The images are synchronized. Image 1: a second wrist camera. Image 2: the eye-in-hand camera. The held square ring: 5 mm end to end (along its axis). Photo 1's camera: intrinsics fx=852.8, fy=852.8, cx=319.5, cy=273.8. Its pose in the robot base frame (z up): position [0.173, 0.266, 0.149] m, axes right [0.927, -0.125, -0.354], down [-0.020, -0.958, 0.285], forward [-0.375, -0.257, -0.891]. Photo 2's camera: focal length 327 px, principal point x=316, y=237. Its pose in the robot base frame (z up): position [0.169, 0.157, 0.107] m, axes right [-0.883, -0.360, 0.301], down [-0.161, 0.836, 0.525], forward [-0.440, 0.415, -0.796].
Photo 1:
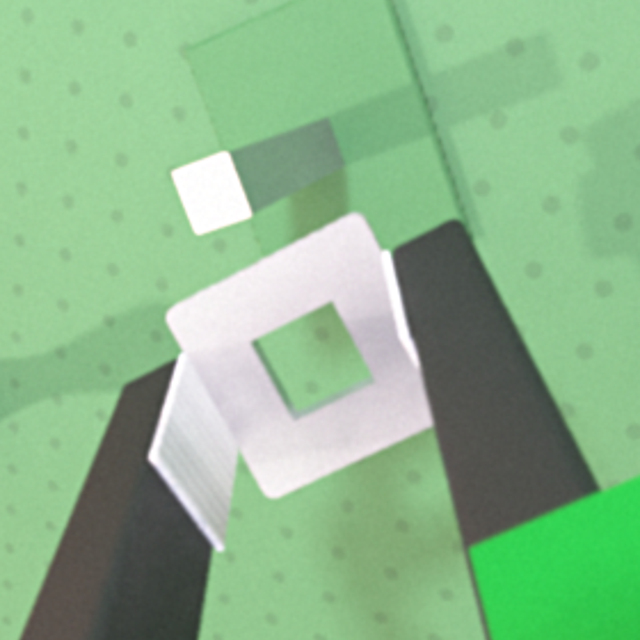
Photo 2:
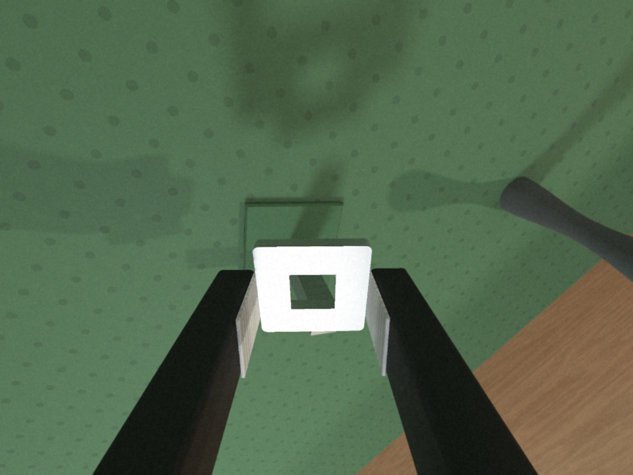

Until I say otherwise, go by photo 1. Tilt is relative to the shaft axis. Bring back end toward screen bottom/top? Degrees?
Toward screen bottom, 7°
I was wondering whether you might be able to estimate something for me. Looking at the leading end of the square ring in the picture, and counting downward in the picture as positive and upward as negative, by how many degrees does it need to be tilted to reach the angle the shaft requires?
-7°
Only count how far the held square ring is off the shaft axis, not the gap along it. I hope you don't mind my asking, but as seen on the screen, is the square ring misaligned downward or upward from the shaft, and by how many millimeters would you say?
Downward, 23.6 mm
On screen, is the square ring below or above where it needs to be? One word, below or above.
below
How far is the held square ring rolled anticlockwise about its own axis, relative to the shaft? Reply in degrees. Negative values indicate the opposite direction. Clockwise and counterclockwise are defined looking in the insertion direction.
8
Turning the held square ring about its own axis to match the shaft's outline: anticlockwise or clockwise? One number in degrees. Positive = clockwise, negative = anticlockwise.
8
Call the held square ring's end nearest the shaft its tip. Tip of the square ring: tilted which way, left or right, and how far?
15° to the left
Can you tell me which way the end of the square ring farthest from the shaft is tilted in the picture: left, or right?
Right
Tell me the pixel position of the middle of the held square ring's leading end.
x=315, y=353
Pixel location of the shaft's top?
x=211, y=193
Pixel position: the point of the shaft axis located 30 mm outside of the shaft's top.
x=114, y=235
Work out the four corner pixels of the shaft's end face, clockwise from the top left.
x=172, y=172, x=226, y=152, x=250, y=215, x=196, y=233
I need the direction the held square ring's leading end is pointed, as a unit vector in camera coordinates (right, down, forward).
[0.10, -0.19, 0.98]
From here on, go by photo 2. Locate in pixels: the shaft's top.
x=325, y=323
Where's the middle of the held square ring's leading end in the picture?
x=312, y=282
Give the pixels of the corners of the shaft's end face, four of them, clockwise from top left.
x=314, y=315, x=340, y=312, x=336, y=331, x=310, y=335
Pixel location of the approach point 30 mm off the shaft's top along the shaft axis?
x=353, y=387
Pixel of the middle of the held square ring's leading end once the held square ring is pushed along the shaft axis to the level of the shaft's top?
x=306, y=268
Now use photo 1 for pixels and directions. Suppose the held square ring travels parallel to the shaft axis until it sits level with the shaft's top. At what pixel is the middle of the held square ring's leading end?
x=332, y=336
